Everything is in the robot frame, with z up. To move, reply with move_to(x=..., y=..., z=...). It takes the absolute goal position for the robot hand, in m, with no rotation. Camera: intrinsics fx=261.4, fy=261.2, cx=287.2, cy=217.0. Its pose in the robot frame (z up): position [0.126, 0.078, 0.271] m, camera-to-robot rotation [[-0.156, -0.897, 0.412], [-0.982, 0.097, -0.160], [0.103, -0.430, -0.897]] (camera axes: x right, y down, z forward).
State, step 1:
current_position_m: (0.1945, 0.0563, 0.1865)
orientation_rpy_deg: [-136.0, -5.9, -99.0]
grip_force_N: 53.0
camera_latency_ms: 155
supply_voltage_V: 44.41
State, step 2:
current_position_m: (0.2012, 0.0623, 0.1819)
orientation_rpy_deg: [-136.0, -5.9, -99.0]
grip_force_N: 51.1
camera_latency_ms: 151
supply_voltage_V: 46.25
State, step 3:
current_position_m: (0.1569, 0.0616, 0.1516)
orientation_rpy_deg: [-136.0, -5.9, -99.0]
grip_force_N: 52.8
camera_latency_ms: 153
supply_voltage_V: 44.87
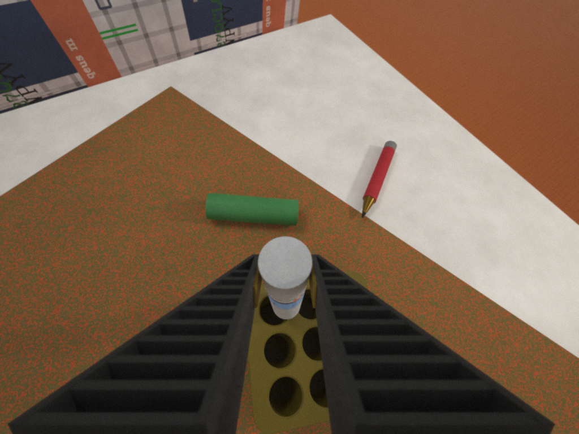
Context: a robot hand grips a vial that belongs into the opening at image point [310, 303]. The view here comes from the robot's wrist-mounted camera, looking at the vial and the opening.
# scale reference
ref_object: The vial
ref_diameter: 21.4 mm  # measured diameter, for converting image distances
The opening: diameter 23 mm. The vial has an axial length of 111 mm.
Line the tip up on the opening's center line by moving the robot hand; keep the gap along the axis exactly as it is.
move_to(x=0.1552, y=0.0423, z=0.1516)
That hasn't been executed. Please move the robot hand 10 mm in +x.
move_to(x=0.1669, y=0.0616, z=0.1516)
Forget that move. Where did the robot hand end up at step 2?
(0.2012, 0.0623, 0.1819)
